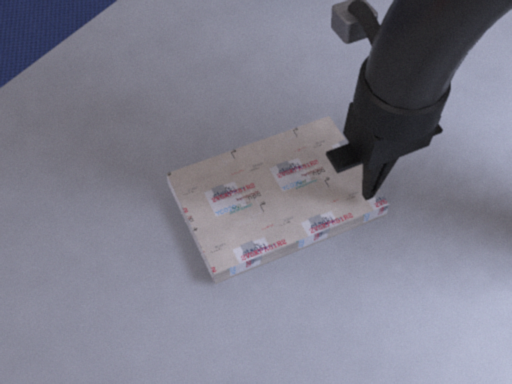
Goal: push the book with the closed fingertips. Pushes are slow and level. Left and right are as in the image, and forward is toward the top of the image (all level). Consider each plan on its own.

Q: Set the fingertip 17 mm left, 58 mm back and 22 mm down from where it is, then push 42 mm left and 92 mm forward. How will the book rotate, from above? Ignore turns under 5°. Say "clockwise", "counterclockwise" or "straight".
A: counterclockwise

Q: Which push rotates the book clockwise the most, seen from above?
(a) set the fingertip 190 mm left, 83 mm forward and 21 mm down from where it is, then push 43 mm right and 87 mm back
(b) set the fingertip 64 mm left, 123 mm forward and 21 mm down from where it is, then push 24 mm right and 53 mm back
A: (b)

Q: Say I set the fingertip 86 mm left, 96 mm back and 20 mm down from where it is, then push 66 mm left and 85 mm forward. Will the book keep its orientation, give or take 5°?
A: No
